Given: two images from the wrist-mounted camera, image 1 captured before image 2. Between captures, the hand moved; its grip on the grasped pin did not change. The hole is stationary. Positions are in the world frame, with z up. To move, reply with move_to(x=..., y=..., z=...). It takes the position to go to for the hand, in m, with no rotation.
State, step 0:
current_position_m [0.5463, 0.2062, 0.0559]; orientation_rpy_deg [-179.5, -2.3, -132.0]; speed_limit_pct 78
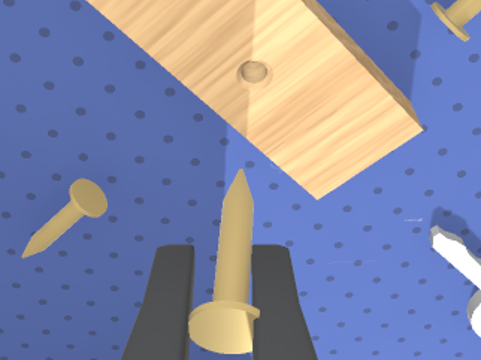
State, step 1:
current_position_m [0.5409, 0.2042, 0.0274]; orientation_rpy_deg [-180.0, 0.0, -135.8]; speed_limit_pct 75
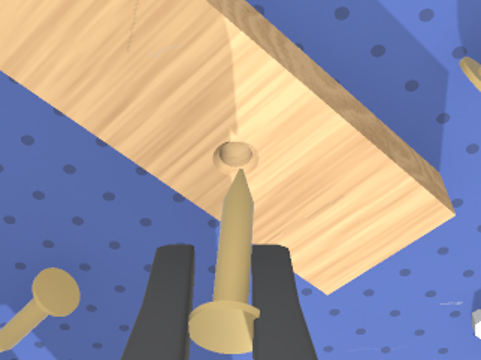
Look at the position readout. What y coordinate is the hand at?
0.2042
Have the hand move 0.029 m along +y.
move_to(x=0.5409, y=0.2332, z=0.0274)
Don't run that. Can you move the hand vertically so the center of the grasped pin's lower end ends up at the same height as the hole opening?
move_to(x=0.5409, y=0.2042, z=0.0249)
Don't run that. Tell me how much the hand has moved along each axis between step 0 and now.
[-0.0054, -0.0020, -0.0285]
